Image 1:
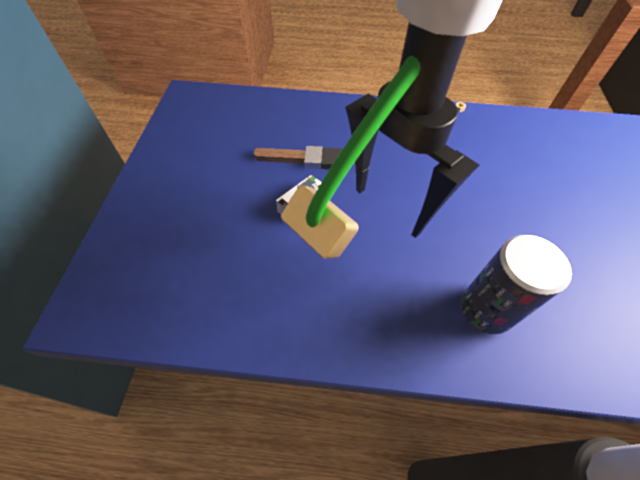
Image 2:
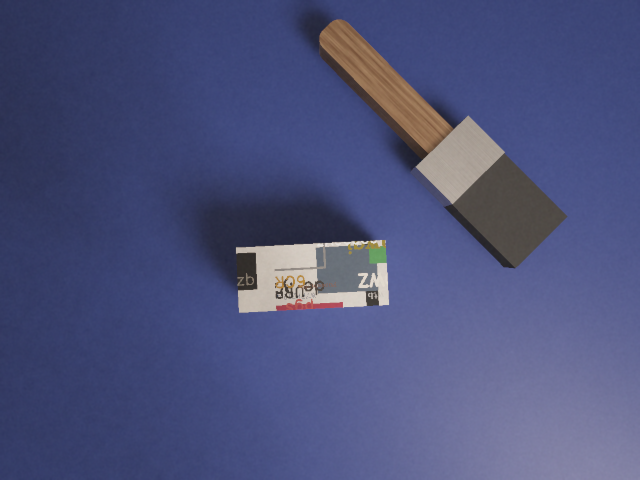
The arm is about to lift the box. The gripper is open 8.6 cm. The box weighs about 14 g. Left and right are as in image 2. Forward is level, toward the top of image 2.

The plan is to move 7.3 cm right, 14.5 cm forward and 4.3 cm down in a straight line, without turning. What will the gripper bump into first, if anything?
Nothing
